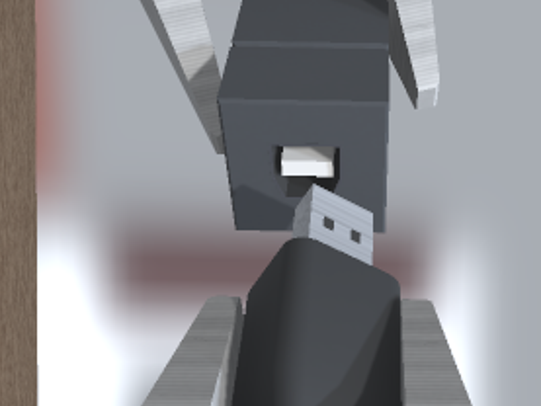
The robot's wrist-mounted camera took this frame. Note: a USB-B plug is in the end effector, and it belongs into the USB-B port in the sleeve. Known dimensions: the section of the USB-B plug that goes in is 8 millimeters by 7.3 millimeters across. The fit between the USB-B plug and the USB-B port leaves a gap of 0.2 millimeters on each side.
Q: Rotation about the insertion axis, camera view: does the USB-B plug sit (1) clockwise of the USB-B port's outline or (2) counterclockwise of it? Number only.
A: 1

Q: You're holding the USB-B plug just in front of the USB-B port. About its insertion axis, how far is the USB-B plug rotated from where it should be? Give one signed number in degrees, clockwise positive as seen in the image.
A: +32°
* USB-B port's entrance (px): (306, 172)
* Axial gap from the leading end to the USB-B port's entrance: 8.9 mm

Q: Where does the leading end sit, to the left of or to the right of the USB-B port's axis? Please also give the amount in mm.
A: Right, 3.1 mm

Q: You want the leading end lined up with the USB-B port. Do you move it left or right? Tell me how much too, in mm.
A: Left, 3.1 mm
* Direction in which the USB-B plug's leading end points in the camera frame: [0.01, -0.78, 0.63]
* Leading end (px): (328, 217)
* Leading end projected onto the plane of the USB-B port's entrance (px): (331, 173)

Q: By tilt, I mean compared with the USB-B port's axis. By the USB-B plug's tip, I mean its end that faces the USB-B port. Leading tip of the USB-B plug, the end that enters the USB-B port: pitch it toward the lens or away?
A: Away
